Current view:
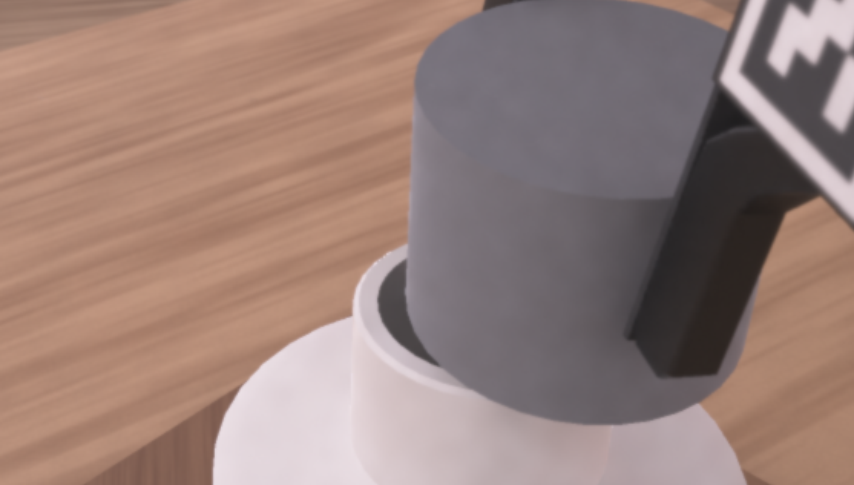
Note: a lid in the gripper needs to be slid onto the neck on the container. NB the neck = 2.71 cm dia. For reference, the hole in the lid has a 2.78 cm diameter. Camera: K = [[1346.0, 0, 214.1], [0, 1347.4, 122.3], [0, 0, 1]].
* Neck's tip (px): [487, 305]
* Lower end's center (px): [571, 304]
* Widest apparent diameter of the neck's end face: 263 px
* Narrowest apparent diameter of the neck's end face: 158 px
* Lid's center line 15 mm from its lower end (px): [587, 183]
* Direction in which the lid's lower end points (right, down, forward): [0.05, 0.82, 0.56]
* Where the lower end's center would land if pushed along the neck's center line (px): [570, 314]

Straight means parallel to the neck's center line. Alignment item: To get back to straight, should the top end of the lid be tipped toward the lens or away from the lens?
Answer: The top end should be tipped 4° away from the lens.

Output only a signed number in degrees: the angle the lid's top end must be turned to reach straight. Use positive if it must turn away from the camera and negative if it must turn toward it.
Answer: 4
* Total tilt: 4°
